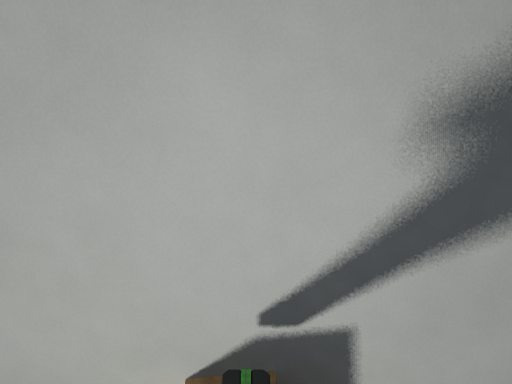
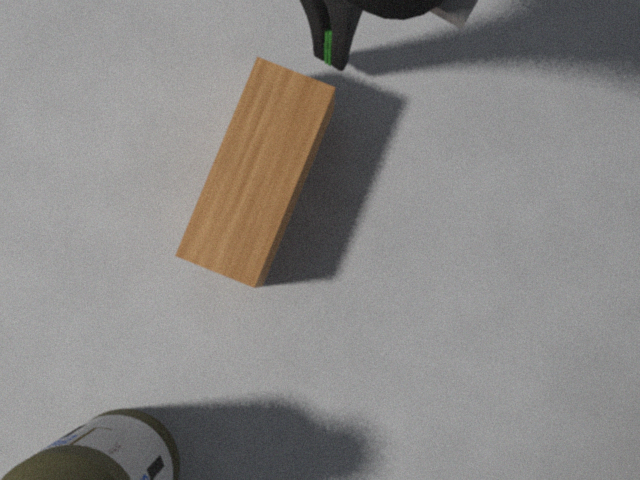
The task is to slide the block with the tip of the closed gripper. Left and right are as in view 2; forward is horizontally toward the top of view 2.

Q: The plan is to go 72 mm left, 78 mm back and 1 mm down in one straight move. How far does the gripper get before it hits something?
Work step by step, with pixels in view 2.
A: Path of the gripper's tip: (330, 59) to (165, 237)
Height above the table: 15 mm to 14 mm
After 13 mm, a finger hits the block at (318, 81).
Answer: About 13 mm
